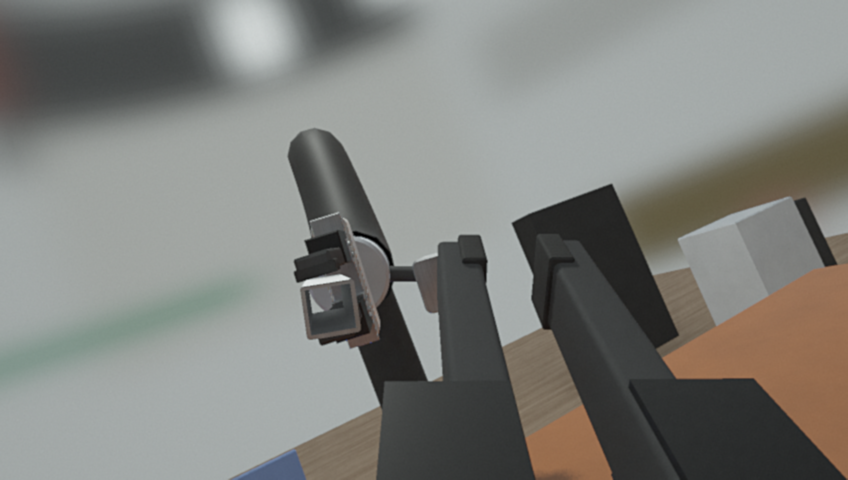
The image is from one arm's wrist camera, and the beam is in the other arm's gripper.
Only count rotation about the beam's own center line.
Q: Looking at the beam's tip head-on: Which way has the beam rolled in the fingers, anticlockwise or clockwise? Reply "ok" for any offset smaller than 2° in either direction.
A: clockwise

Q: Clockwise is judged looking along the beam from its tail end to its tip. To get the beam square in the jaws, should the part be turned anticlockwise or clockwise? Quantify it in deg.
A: 9° clockwise

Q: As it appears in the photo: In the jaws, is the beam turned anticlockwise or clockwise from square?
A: clockwise
